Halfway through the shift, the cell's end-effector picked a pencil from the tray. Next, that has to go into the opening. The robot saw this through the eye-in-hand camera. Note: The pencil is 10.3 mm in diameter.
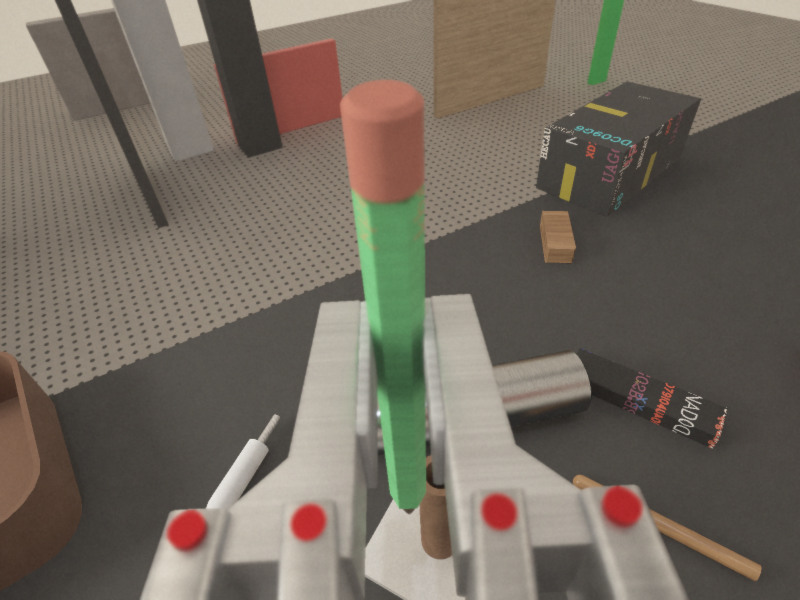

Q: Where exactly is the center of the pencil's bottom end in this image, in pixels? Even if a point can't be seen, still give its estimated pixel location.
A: [409, 513]
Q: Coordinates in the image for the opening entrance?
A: [440, 474]
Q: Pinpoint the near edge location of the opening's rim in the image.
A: [441, 489]
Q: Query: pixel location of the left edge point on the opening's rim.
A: [424, 474]
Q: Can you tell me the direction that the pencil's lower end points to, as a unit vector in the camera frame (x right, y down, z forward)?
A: [0.04, 0.70, 0.71]
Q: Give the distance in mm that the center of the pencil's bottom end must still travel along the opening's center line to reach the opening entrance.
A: 6.8 mm
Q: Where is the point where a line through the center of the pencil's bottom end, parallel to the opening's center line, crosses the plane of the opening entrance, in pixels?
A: [410, 522]
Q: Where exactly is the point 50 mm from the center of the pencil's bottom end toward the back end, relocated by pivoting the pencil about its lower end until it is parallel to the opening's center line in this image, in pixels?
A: [401, 421]
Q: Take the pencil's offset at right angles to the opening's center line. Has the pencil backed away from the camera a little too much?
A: No
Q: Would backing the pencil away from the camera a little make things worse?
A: No
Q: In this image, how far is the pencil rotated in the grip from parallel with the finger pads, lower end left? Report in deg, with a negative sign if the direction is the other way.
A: +0.5
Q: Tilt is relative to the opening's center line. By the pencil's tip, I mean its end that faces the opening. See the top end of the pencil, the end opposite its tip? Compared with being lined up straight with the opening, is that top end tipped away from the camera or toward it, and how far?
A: Toward the camera, 3.1 degrees.
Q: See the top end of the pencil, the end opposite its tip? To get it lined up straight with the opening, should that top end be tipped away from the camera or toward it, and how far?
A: Away from the camera, 3.1 degrees.
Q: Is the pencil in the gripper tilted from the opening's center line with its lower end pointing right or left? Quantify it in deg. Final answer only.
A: left, 0.6°
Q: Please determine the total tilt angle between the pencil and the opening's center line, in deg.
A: 3.1°
